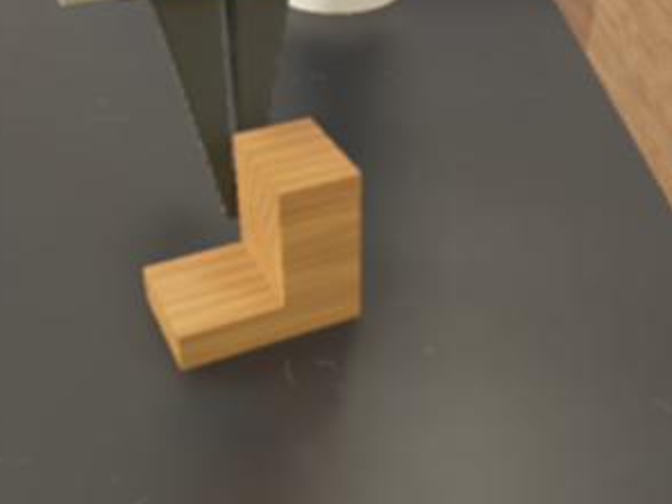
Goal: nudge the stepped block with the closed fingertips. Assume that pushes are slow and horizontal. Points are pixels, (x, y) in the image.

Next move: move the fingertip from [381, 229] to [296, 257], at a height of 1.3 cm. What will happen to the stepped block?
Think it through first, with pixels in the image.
In the image, it goes mostly left.
The center of mass is at [277, 245]. Projected to the push's height, it's at [279, 275].
The push's line passes above the center of mass.
Pushing left, above the center of mass, turns it counterclockwise.
Answer: It slides, and turns counterclockwise by about 15° (seen from above).
